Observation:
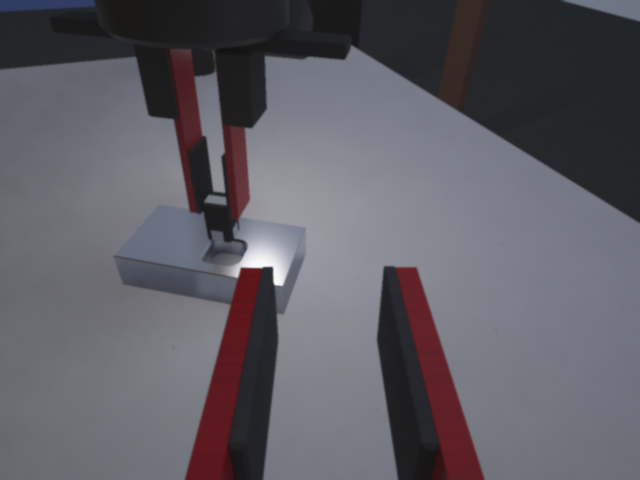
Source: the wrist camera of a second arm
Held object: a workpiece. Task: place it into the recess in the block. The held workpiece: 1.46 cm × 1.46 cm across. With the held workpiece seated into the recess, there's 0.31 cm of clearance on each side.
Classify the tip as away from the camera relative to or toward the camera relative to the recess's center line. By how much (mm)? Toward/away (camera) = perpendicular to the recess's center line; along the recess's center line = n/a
Away, 4 mm

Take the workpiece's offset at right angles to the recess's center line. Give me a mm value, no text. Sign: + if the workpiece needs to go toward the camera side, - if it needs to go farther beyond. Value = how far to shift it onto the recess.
4

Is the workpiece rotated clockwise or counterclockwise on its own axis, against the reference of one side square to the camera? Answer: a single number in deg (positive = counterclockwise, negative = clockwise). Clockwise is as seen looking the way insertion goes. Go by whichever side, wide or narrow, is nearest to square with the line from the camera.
-26
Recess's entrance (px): [224, 250]
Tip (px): [224, 233]
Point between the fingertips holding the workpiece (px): [220, 207]
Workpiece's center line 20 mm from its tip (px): [219, 204]
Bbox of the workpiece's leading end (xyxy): [208, 224, 239, 243]
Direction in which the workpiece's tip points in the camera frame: [-0.02, 0.75, 0.66]
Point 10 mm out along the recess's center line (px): [222, 237]
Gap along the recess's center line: 9 mm
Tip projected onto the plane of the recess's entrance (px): [225, 245]
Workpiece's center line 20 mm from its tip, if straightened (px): [220, 204]
